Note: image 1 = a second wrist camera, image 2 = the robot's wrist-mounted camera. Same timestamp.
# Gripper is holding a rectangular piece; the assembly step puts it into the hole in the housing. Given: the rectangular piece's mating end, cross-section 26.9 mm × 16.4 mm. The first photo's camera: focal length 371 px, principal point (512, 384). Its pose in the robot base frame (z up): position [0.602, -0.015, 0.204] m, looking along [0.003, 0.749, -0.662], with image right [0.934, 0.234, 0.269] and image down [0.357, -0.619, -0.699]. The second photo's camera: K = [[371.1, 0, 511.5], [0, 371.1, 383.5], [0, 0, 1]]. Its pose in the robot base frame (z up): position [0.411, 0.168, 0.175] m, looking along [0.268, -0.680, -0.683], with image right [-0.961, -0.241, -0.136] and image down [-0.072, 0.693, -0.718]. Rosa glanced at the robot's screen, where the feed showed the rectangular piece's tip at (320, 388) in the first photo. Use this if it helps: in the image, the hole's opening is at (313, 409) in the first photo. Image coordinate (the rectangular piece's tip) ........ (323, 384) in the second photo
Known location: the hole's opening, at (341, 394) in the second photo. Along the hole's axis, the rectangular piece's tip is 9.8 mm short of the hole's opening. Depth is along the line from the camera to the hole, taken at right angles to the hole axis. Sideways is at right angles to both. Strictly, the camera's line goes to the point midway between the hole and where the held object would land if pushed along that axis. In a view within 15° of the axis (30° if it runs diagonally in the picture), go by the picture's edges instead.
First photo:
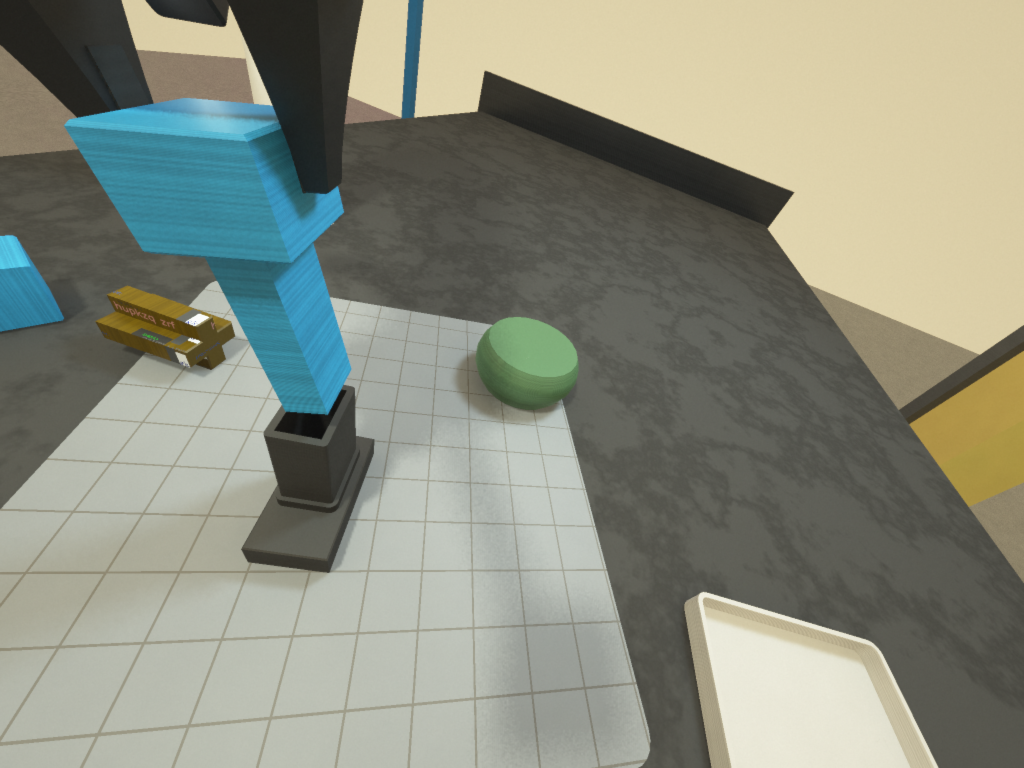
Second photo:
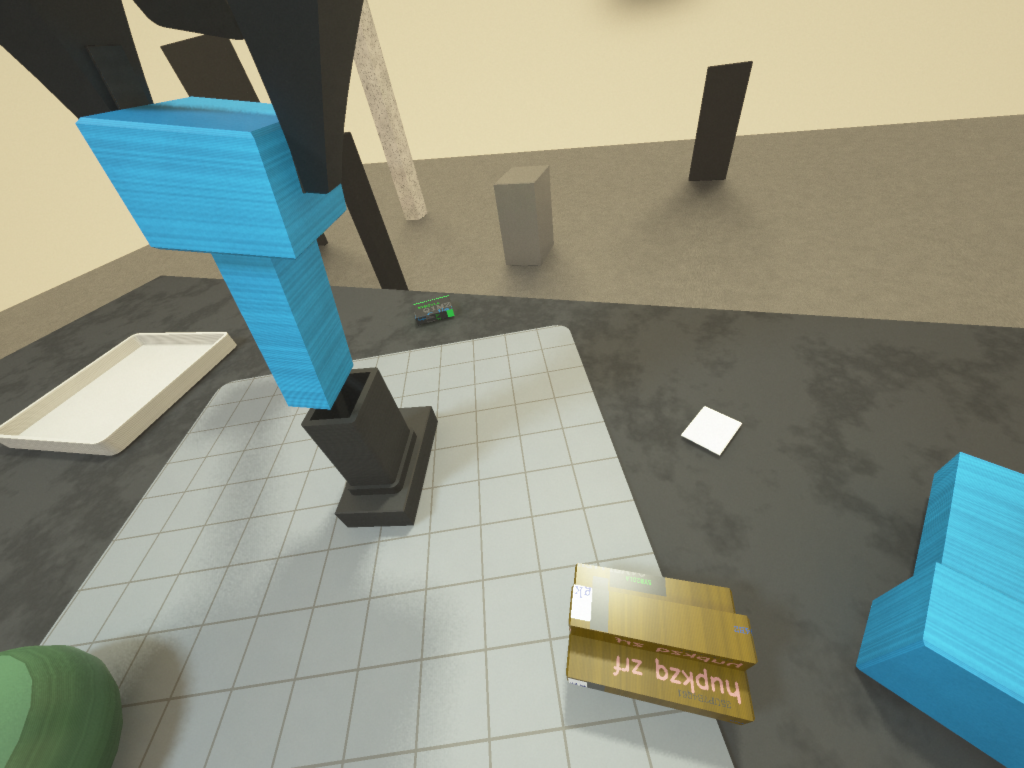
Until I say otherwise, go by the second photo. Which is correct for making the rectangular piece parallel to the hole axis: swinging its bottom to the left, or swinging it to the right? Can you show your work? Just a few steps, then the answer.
Bottom at (323, 384)
50 mm back along its center line: (280, 274)
If it were straight, that would be at (249, 275)
The difference has a component of 26.5 px to the right
At about 3.34 px/mm, that's 26.5 / 3.34 = 7.9 mm
Its tail end leans asin(7.9 / 50) = 9° that way, so its bottom points to the left
So: Right

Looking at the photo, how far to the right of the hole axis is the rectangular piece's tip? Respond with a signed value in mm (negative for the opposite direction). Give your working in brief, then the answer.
Bottom at (323, 384), hole at (341, 394)
Gap along the axis ≈ 9.8 mm
Pushed straight in, it lands at (333, 400)
Its miss has a component of 9.8 px to the left
Scale that way ≈ 2.45 px/mm
Offset = 9.8 / 2.45 = 4.0 mm
So: -4.0

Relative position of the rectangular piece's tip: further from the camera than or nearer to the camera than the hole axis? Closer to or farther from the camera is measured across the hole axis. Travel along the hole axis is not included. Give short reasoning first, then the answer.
The second photo: bottom at (323, 384), hole at (341, 394)
The first photo: bottom at (320, 388), hole at (313, 409)
Let g be the gap along the axis, d the offset away from the second photo's camera, and s the offset to the right in the second photo
s ≈ -4.0 mm
In the second photo it looks 7.4 mm out along the axis: 0.81 g + 0.58 d + 0.01 s = 7.4
In the first photo it looks 7.9 mm out along the axis: 0.66 g - 0.73 d - 0.18 s = 7.9
Solving: g = 9.9 mm, d = -0.9 mm
So: Nearer
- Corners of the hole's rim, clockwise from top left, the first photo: (305, 381), (347, 390), (321, 439), (273, 430)
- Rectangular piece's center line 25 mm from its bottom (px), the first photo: (301, 340)
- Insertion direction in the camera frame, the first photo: [-0.27, 0.70, 0.66]
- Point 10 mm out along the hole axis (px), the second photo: (331, 378)
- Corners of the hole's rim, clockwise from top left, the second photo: (335, 374), (370, 371), (349, 417), (309, 420)
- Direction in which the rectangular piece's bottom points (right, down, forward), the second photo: [-0.07, 0.72, 0.69]
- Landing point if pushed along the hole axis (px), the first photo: (322, 404)

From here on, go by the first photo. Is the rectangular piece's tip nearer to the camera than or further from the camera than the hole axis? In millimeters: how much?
1.9 mm further

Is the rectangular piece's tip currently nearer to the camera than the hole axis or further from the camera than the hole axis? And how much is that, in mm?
1.9 mm further

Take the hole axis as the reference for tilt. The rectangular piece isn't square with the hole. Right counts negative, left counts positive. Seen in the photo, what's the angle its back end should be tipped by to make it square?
-11°

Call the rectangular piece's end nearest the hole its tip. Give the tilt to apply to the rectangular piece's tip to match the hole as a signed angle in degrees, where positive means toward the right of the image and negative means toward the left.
-11°
